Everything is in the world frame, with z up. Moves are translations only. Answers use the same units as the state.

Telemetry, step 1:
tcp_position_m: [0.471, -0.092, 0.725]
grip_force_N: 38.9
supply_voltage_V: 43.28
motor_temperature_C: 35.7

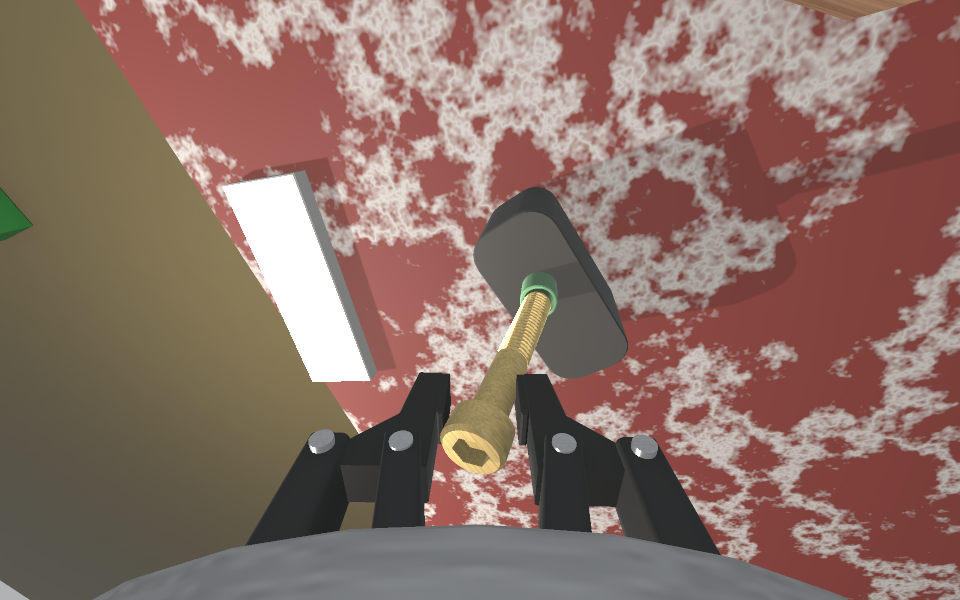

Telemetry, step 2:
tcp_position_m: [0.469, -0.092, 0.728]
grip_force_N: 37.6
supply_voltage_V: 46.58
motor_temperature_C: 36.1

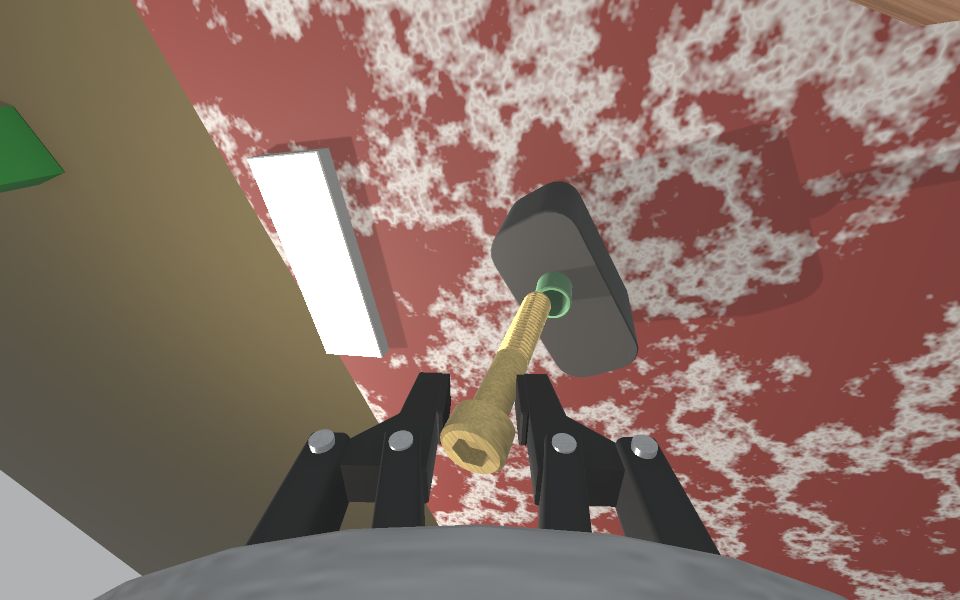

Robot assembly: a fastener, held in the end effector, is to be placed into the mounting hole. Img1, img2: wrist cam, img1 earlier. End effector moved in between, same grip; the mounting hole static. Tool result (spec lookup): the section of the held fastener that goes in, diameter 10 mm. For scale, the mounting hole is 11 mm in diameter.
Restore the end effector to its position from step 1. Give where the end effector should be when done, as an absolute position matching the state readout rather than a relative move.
[0.471, -0.092, 0.725]
